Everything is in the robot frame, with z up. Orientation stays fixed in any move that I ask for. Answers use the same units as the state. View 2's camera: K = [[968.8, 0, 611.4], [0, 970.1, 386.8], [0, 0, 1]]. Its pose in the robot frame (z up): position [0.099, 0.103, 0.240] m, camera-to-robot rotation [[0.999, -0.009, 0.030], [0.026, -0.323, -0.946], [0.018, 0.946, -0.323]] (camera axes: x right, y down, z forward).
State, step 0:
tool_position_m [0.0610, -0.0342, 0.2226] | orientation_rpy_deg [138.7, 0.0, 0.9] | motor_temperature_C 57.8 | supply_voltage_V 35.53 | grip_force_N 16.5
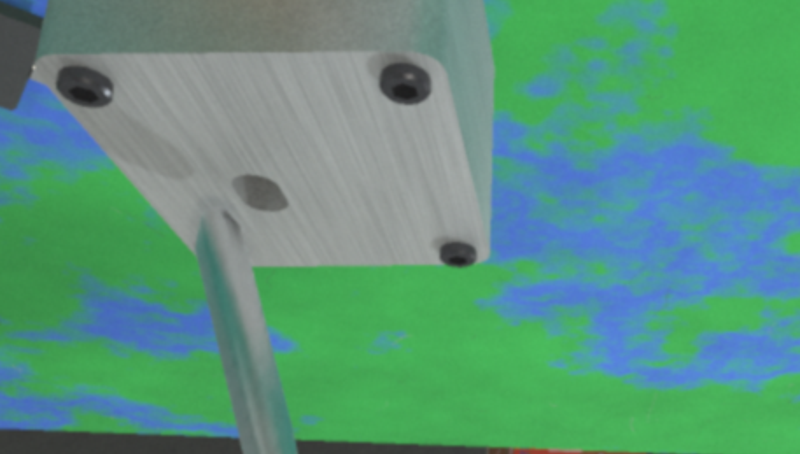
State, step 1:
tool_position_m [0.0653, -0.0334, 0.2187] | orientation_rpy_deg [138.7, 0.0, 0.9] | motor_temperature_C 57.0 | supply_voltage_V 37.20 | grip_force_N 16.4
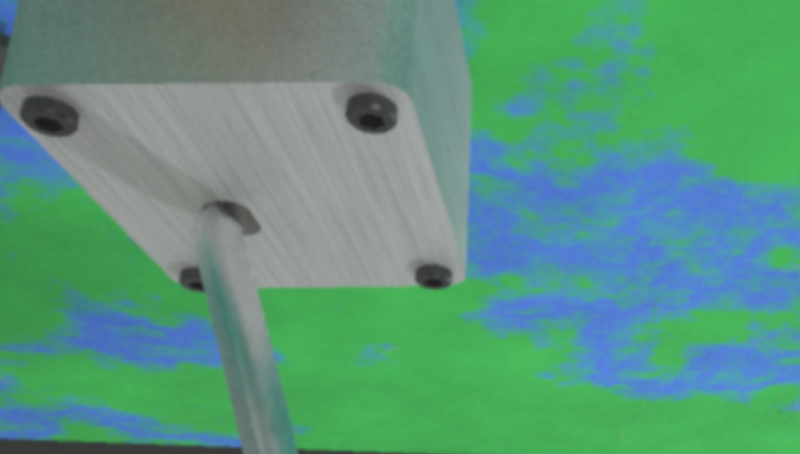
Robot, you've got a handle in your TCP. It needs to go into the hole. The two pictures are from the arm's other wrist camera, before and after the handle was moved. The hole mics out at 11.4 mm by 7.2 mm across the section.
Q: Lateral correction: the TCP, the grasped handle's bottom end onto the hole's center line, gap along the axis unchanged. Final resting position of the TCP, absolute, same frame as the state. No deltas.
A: [0.0675, -0.0353, 0.2187]
